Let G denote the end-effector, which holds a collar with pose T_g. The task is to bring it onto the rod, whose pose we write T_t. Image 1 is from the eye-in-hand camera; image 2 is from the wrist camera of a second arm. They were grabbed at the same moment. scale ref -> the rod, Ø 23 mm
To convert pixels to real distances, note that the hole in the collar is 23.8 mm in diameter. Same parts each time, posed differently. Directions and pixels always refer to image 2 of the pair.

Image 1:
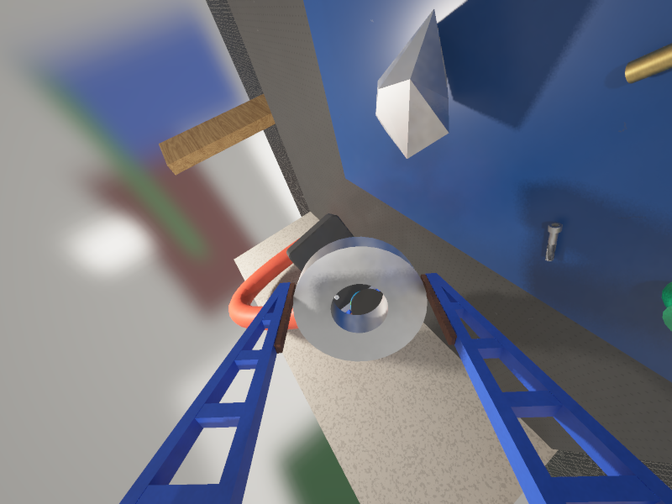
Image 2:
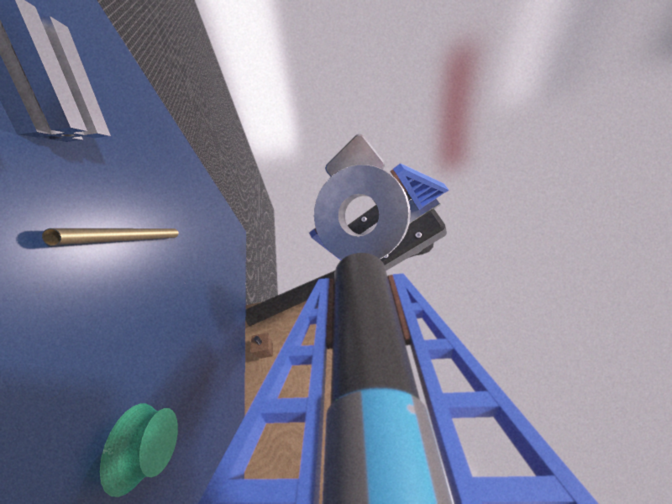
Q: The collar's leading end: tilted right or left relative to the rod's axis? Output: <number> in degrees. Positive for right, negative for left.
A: -15
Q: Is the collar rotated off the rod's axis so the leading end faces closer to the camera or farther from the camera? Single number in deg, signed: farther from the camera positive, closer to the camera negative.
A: -28
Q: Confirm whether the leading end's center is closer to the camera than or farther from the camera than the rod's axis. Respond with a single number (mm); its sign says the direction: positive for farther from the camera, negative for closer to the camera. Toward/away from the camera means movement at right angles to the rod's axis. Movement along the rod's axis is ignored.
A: -11.1
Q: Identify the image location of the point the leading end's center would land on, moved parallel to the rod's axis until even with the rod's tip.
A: (363, 252)

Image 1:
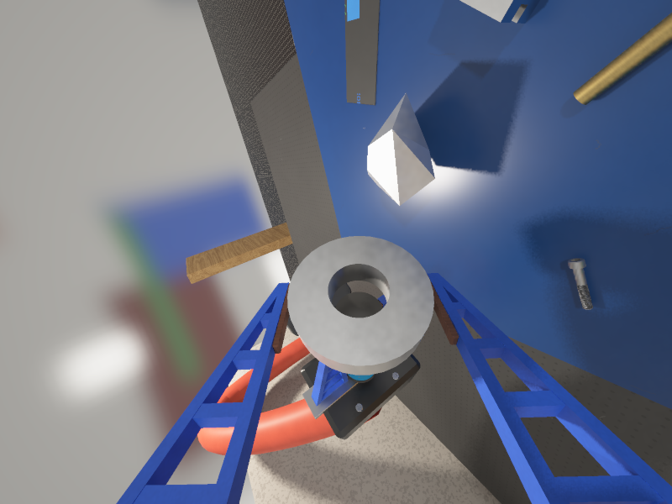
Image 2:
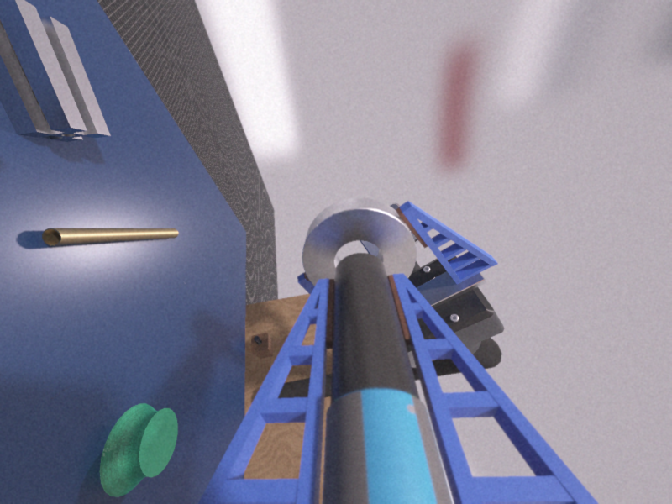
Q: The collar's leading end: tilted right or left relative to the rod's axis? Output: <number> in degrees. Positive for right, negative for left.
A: 0
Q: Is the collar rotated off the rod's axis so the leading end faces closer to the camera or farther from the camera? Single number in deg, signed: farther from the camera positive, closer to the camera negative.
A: 0
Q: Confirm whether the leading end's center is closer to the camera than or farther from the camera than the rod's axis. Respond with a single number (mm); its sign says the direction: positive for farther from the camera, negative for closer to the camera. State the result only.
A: 0.0
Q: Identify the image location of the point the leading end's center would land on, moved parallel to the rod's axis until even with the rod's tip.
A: (360, 274)

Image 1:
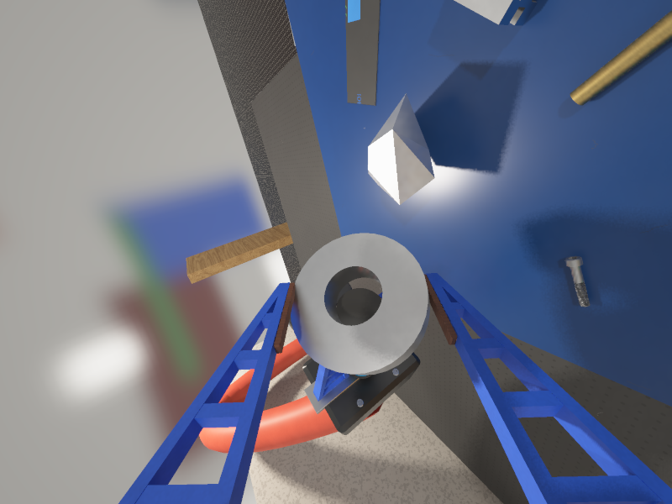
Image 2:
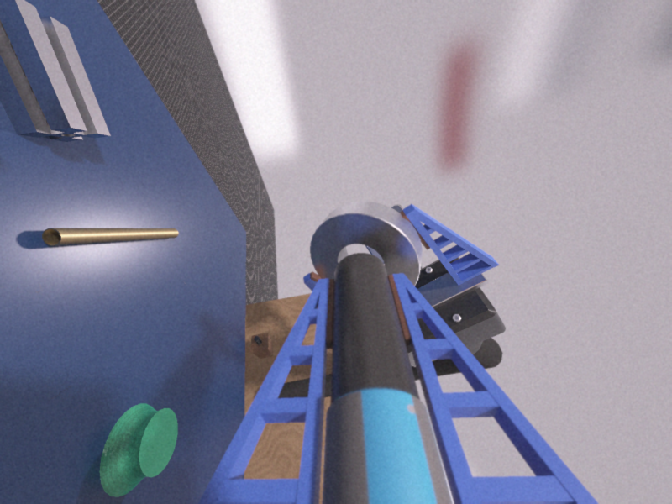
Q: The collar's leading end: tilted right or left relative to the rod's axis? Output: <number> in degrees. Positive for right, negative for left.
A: -20
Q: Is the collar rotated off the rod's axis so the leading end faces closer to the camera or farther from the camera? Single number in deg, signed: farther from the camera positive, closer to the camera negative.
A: 1
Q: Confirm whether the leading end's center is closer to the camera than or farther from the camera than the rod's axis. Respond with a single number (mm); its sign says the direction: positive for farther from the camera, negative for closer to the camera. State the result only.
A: 2.0
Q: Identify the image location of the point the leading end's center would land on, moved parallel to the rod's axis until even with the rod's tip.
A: (362, 277)
